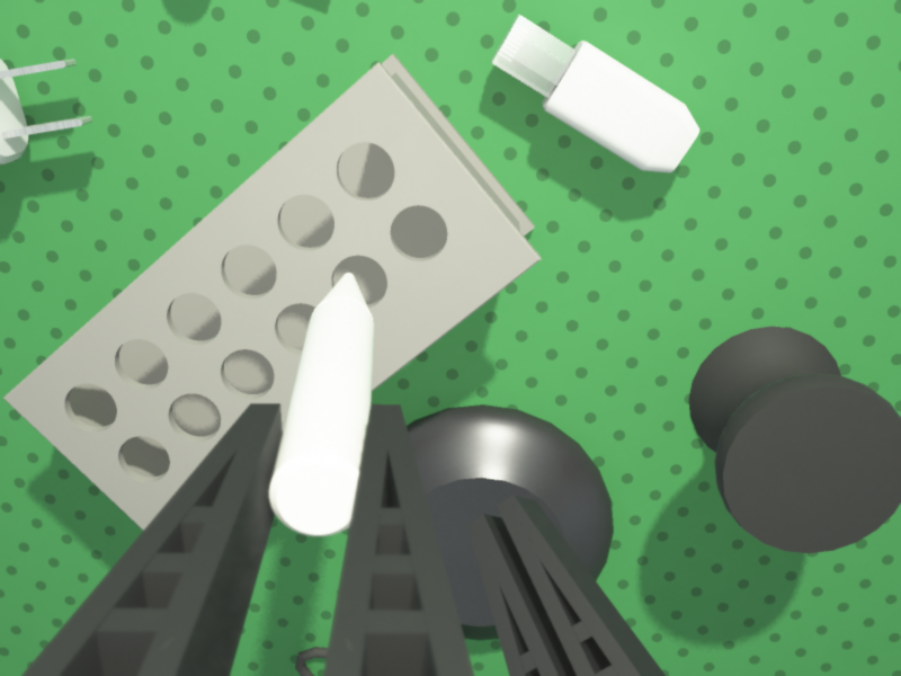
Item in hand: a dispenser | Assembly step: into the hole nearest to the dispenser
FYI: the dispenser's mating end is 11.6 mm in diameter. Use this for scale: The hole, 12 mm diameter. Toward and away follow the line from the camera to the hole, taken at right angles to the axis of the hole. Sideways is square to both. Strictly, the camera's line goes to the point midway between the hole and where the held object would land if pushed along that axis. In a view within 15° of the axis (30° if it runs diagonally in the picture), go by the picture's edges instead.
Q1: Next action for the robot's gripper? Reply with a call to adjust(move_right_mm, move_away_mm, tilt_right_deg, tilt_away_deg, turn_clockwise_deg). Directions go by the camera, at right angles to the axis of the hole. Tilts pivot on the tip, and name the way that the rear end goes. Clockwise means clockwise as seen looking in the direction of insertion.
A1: adjust(2.4, 0.5, -5, 2, 0)
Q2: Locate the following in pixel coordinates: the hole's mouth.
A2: (359, 282)
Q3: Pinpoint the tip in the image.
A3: (348, 278)
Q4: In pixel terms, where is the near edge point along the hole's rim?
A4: (371, 258)
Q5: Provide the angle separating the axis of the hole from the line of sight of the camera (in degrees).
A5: 18
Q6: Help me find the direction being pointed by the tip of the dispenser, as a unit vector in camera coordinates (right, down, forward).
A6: [-0.06, -0.36, 0.93]
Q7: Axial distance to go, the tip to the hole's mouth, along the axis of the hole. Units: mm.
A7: 2 mm
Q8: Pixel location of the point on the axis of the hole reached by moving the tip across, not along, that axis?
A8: (358, 285)
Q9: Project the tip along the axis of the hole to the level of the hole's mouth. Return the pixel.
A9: (350, 275)
